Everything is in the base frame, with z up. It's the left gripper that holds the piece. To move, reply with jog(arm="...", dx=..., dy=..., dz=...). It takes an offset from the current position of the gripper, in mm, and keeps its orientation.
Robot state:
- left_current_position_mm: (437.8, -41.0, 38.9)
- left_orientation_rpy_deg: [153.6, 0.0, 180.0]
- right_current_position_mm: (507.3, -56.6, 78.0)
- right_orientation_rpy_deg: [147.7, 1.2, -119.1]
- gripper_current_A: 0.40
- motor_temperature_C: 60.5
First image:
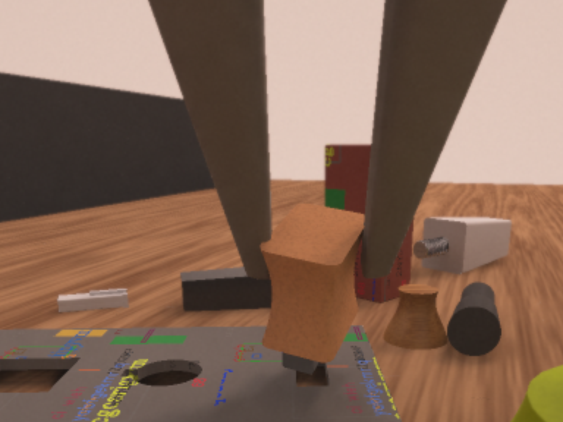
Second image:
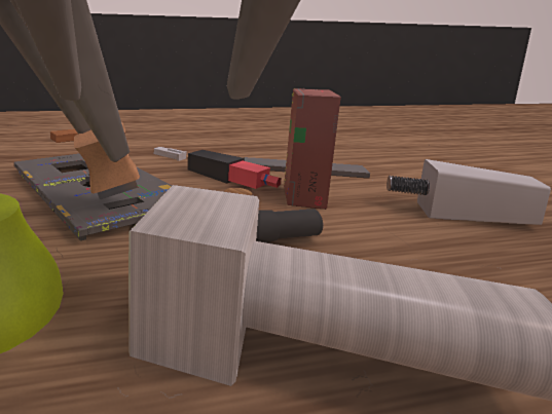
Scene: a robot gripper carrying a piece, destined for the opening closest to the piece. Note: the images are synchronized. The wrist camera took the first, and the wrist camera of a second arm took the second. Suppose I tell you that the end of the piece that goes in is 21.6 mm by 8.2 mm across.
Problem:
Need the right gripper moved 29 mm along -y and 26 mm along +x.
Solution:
jog(arm="right", dx=26.0, dy=-29.0, dz=0.0)
